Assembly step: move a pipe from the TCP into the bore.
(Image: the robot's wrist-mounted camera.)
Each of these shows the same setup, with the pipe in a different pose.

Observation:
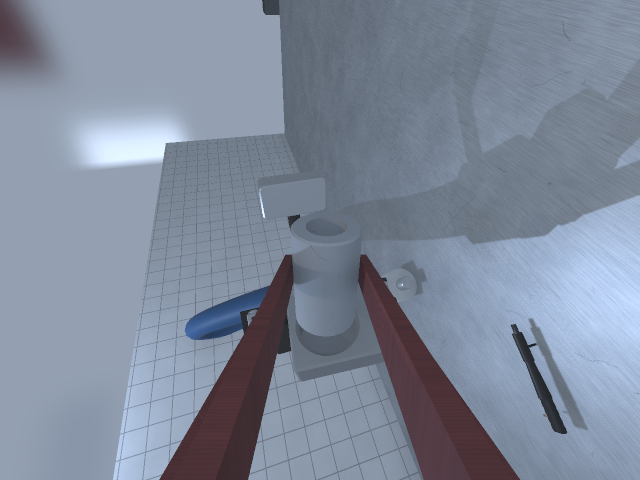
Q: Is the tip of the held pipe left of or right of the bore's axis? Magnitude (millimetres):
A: 0.0 mm

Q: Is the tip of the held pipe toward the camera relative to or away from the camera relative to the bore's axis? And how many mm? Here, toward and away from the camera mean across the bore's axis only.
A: 0.0 mm

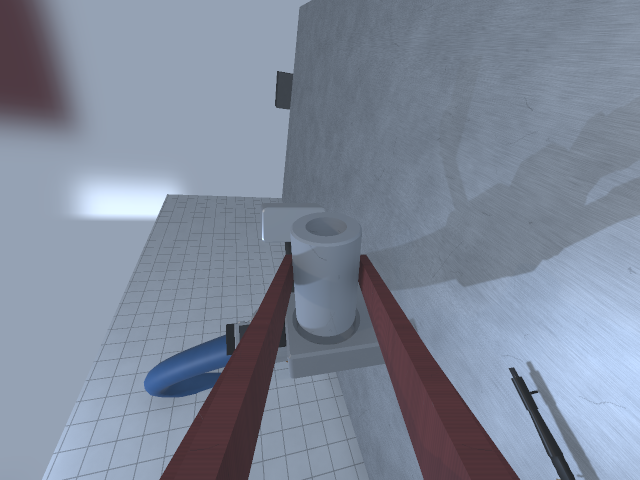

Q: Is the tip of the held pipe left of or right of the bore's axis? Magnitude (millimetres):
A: Left, 0.3 mm

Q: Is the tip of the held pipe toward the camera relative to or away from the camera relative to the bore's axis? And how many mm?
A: Away, 0.2 mm
